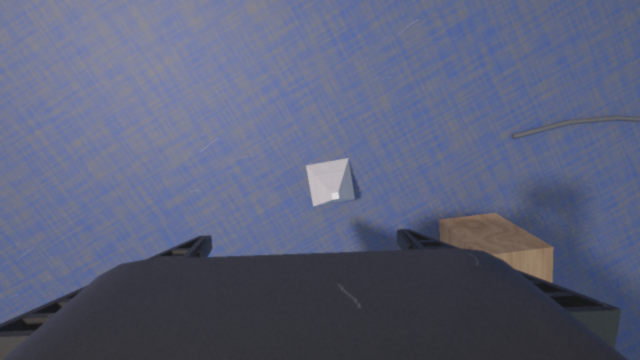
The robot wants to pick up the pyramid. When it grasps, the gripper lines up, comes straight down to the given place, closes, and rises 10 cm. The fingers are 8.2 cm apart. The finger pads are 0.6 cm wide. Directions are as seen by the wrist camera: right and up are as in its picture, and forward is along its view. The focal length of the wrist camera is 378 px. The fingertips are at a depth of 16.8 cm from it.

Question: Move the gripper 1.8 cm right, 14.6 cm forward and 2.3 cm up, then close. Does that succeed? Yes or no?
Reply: Yes

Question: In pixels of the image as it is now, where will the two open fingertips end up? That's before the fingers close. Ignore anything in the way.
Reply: [283, 185] and [382, 183]

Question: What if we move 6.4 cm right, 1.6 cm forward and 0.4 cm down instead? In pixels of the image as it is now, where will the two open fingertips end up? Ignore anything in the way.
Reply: [353, 244] and [519, 238]

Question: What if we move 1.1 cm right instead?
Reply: [236, 241] and [419, 235]

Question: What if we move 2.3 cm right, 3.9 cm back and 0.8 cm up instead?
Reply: [246, 237] and [484, 229]

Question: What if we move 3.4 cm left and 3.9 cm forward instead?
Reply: [170, 230] and [321, 225]

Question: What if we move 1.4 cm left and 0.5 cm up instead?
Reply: [181, 231] and [366, 225]

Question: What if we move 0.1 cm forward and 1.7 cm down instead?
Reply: [212, 280] and [395, 273]

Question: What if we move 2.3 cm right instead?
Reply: [263, 241] and [446, 235]

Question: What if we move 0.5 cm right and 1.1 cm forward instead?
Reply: [229, 238] and [402, 232]
